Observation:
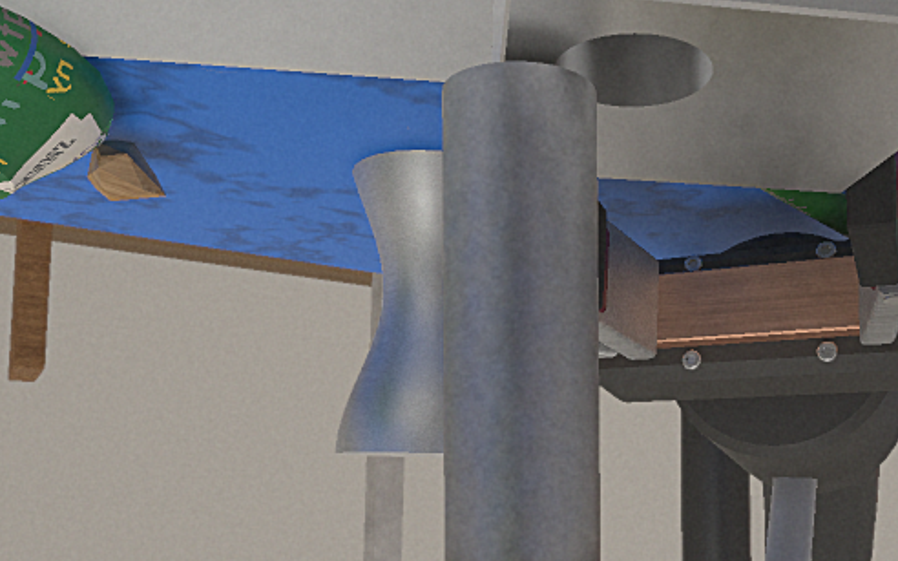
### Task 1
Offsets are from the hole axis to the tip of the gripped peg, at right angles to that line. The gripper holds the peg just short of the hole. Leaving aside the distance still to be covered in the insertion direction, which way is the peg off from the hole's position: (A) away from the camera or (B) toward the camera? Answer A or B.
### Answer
A
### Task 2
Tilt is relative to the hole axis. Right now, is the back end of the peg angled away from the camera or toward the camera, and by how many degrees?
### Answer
Away from the camera, 2 degrees
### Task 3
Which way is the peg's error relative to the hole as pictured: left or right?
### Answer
Left
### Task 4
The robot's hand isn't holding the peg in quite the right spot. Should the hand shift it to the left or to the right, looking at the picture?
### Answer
It should shift it to the right.
